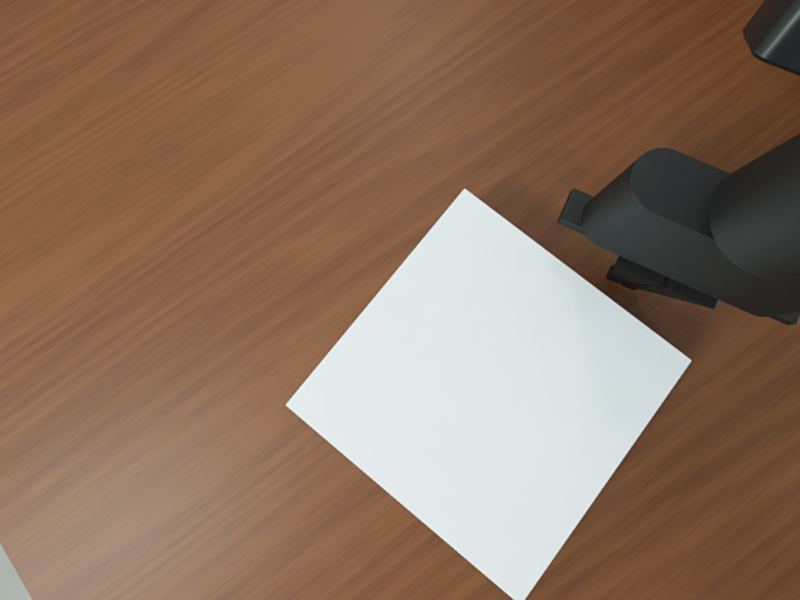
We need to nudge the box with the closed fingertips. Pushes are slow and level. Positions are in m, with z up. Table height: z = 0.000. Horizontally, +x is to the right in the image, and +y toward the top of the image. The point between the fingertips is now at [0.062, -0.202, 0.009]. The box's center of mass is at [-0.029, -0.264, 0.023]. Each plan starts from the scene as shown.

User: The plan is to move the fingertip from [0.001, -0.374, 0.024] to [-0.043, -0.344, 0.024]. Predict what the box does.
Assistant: It slides, and turns clockwise by about 20° (seen from above).

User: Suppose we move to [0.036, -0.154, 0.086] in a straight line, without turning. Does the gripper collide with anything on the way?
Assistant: No.

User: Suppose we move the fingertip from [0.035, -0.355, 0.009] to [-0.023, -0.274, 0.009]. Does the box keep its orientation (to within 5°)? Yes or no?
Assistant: Yes
